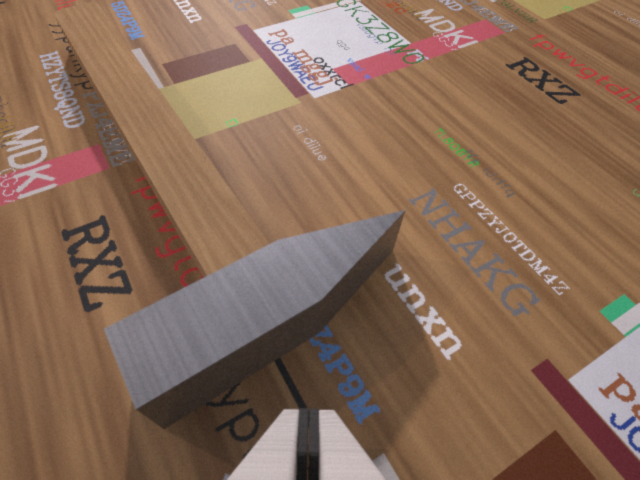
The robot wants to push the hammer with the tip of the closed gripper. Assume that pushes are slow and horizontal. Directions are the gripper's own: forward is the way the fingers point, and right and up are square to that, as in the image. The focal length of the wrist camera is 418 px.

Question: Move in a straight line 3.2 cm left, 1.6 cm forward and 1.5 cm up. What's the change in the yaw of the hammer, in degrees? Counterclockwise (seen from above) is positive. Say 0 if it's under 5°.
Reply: -23

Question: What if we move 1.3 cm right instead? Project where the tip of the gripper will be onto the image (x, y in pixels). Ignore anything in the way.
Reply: (361, 422)
